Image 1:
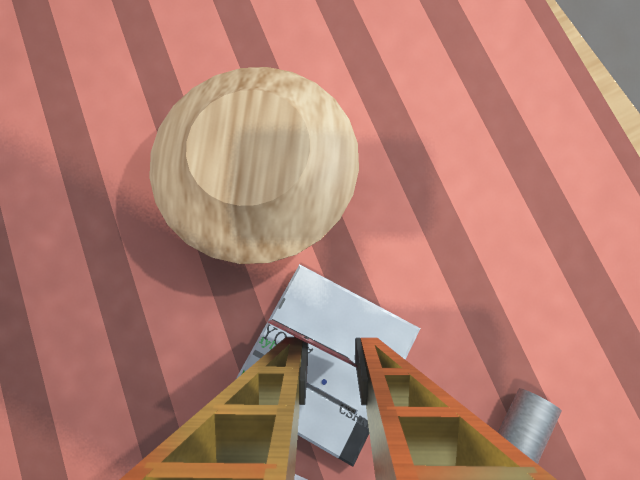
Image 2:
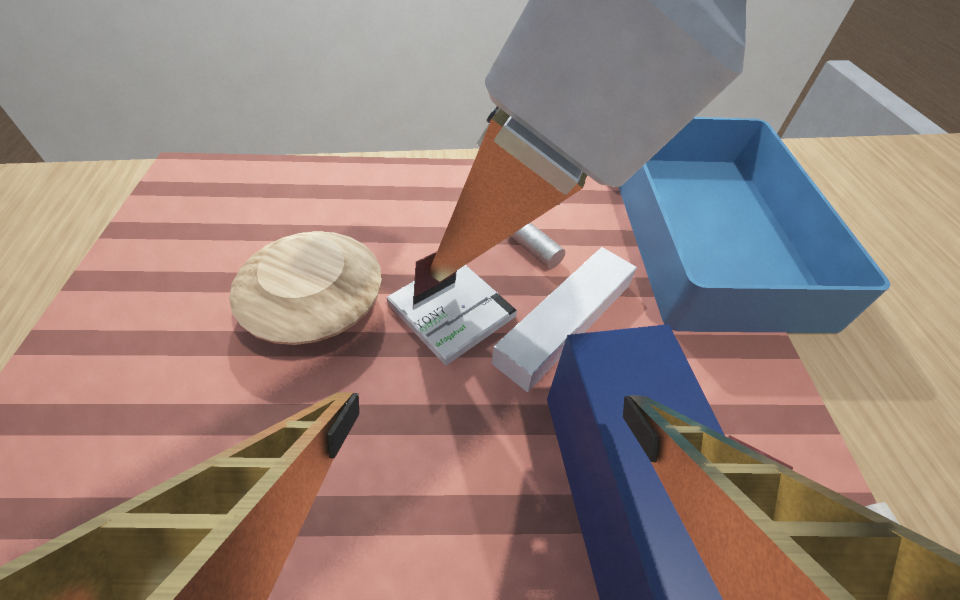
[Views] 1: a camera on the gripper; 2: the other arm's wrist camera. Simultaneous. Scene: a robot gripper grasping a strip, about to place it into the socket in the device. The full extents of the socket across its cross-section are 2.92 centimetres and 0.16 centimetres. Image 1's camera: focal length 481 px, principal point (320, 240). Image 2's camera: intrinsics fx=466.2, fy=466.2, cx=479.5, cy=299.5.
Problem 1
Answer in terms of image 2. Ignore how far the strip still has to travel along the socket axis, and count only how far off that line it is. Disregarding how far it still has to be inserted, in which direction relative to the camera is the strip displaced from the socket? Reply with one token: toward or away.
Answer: away

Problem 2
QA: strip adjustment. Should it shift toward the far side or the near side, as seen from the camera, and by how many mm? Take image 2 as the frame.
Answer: Near side, 4 mm

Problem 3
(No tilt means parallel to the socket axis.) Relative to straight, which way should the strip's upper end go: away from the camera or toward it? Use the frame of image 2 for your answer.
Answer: Its upper end should go toward the camera.

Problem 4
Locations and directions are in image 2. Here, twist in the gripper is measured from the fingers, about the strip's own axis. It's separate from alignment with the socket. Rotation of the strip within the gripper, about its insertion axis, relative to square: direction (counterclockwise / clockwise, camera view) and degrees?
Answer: clockwise, 26°

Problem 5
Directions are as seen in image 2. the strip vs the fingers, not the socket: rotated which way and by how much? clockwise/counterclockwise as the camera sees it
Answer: clockwise, 26°

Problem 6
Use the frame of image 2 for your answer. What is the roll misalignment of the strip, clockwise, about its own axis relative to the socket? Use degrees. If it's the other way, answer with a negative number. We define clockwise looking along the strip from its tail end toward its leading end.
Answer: -2

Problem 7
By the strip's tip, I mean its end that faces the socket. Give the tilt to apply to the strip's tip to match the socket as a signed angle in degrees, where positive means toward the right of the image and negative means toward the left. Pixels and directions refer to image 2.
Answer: +6°

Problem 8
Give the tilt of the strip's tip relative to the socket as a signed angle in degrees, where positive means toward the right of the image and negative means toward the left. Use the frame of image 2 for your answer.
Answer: -6°
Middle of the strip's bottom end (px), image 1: (308, 338)
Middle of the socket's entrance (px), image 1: (318, 392)
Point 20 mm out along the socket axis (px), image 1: (317, 397)
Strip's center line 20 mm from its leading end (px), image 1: (311, 341)
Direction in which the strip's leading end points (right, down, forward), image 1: [-0.06, 0.15, 0.99]
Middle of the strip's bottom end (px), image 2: (434, 297)
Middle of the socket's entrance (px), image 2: (467, 311)
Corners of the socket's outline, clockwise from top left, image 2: (446, 323), (486, 297), (488, 298), (447, 325)
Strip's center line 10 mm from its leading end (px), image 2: (435, 285)
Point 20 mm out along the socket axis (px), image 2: (468, 287)
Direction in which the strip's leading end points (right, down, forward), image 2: [-0.15, 0.67, 0.73]
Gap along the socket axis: 7 mm
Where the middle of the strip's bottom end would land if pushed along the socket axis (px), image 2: (434, 305)
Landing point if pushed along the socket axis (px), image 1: (309, 339)

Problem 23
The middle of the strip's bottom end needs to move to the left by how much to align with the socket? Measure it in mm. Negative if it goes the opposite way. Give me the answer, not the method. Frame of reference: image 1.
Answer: -3

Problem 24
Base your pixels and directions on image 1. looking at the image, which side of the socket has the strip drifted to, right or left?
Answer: left
